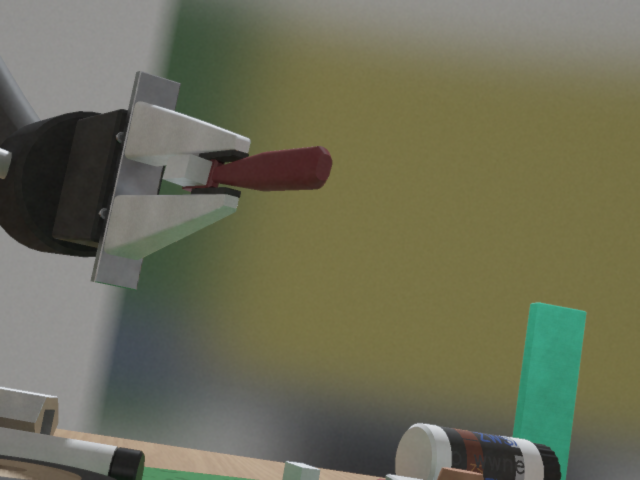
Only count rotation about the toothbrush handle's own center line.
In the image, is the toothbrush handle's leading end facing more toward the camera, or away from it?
Toward
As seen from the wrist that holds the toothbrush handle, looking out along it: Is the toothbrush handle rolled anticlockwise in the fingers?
Yes
